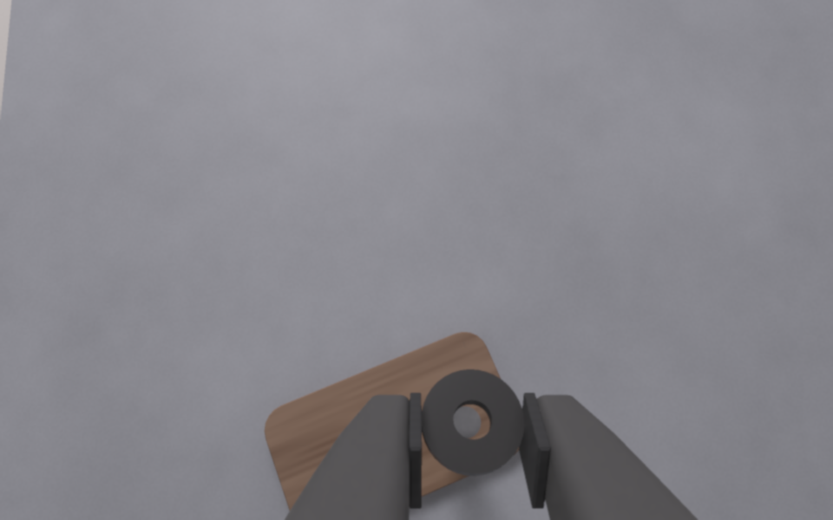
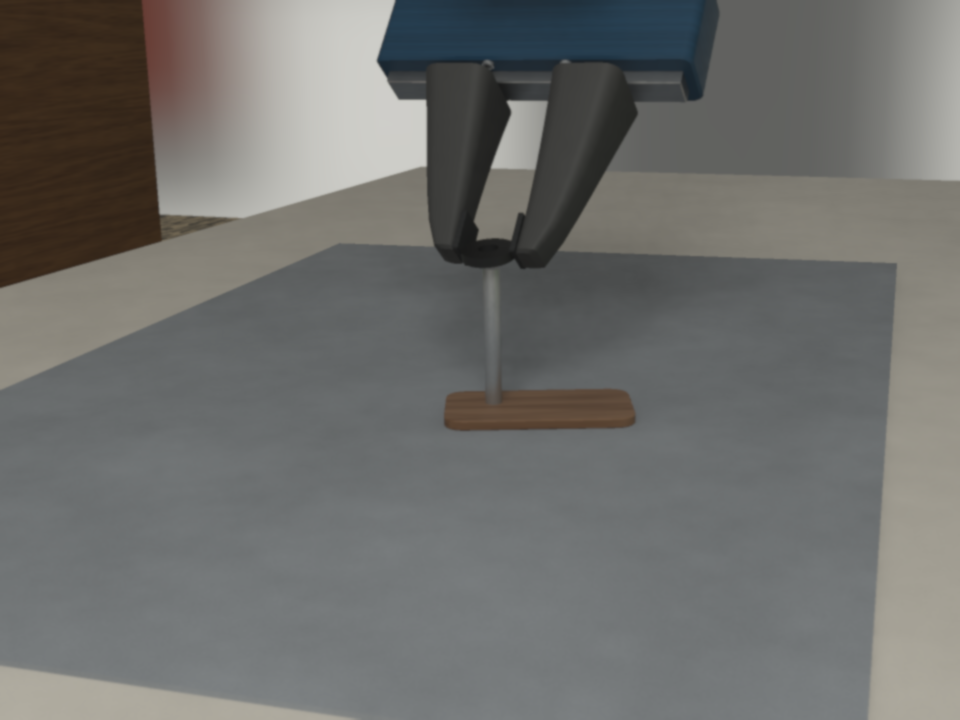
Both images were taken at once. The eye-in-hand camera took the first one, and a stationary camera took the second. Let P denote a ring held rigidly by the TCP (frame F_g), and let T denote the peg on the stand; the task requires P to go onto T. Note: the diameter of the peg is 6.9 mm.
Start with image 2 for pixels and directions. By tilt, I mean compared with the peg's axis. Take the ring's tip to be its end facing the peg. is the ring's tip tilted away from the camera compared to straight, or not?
yes
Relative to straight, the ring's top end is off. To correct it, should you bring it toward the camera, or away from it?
away
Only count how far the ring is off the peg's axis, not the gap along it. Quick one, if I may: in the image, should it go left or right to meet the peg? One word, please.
right
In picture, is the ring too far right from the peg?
No
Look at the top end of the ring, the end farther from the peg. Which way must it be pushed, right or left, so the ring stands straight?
Right
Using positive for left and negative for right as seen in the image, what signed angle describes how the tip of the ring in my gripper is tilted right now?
-5°
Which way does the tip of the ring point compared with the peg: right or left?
Right
